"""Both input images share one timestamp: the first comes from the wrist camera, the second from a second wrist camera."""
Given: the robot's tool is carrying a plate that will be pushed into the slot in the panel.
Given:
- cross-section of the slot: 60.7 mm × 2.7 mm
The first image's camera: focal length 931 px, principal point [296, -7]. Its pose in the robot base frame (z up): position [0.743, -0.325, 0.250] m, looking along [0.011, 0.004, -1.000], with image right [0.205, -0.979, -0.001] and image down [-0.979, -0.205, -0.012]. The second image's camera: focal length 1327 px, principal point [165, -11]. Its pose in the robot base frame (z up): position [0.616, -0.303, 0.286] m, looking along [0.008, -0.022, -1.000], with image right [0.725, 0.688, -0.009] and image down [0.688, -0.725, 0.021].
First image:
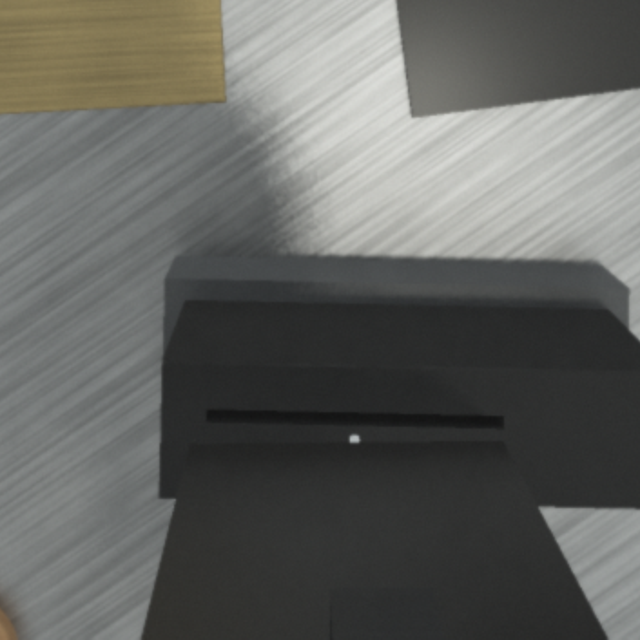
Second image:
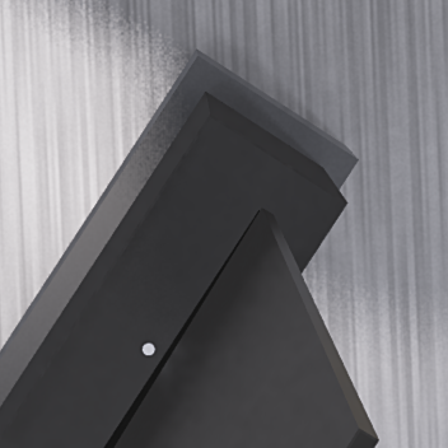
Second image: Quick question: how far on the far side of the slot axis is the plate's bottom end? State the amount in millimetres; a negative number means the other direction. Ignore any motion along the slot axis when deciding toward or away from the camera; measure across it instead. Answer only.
-2
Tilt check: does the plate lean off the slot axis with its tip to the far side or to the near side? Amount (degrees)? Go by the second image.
2 degrees to the near side
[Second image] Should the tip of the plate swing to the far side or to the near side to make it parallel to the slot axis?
far side
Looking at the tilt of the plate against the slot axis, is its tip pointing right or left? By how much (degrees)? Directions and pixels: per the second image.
2 degrees left
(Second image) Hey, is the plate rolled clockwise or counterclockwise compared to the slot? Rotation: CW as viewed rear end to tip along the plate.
counterclockwise
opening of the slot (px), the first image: [354, 419]
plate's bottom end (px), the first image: [346, 447]
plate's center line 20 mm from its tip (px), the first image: [353, 498]
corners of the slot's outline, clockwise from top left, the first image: [205, 409], [504, 415], [503, 429], [205, 422]
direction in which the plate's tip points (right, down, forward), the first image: [-0.01, 0.05, 1.00]
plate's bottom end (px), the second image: [171, 367]
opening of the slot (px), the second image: [168, 361]
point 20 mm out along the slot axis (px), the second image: [168, 400]
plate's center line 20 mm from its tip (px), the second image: [174, 411]
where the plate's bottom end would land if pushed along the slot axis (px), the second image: [171, 348]
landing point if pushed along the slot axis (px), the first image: [343, 423]
